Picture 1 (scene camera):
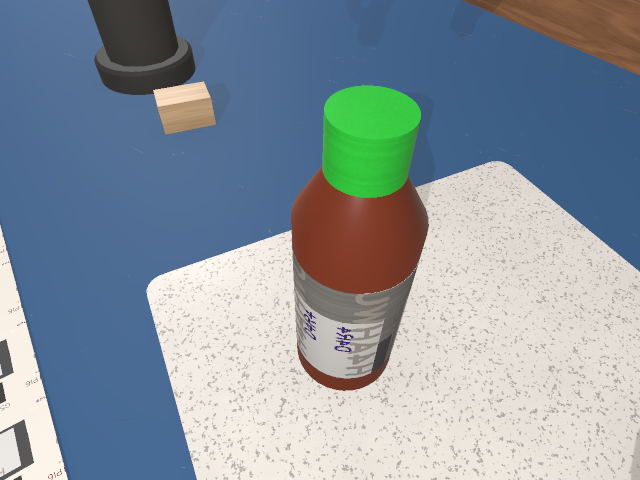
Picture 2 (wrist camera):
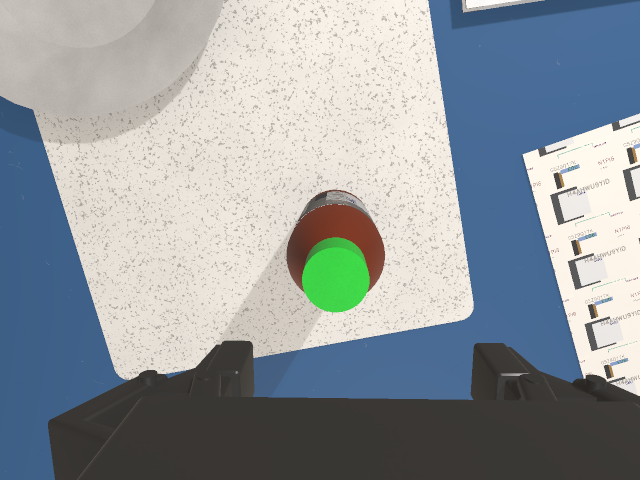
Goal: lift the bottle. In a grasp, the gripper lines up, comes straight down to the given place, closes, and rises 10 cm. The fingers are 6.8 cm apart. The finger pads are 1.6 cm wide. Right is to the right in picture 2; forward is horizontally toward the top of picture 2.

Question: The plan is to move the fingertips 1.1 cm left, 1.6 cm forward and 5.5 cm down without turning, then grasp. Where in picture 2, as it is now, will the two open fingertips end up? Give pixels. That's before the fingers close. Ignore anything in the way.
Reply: (250, 271) and (410, 272)

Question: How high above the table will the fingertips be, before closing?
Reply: 13.8 cm

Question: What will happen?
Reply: It's held firmly, and lifts cleanly.
